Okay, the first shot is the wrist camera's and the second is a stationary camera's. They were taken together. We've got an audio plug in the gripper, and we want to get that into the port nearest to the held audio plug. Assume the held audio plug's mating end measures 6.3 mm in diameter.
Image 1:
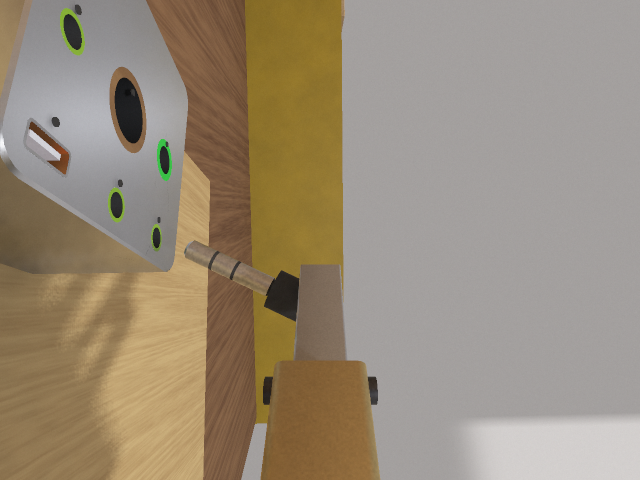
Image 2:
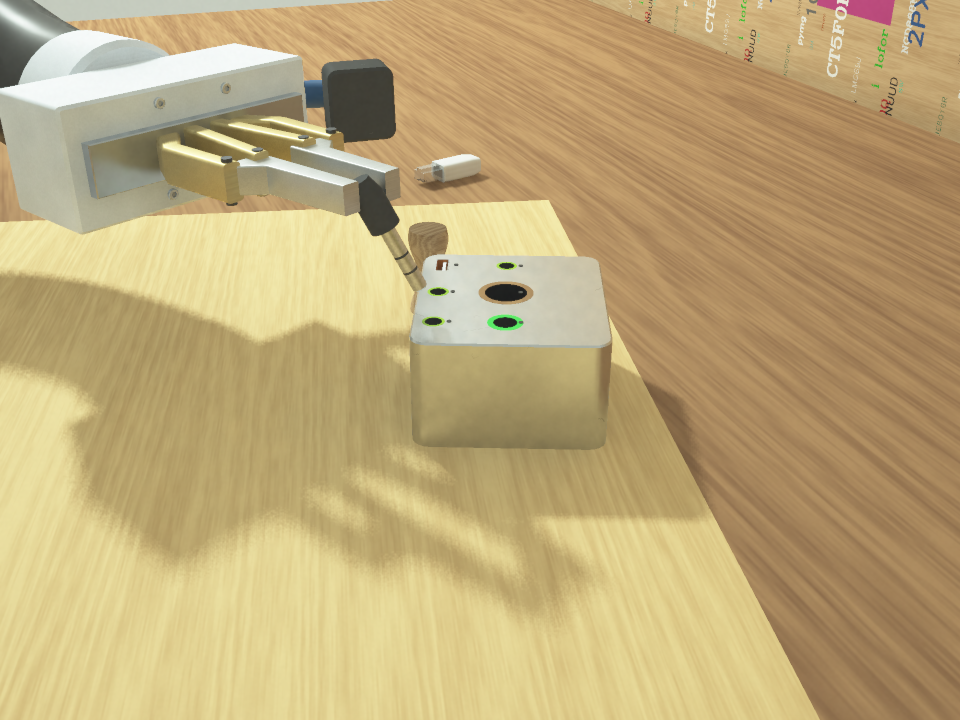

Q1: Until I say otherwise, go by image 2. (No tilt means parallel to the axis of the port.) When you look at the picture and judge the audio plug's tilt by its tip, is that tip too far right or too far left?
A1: The tip is too far right.
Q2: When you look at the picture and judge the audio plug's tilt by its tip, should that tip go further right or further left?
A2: The tip should go further left.
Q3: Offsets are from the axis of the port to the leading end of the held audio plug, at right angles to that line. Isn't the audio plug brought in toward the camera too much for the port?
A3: No
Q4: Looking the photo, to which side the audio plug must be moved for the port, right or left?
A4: Right
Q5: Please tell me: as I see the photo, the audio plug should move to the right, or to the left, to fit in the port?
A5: To the right
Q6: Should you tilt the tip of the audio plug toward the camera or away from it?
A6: toward
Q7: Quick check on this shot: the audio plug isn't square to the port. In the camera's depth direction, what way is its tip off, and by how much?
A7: Away from the camera, 2.5°
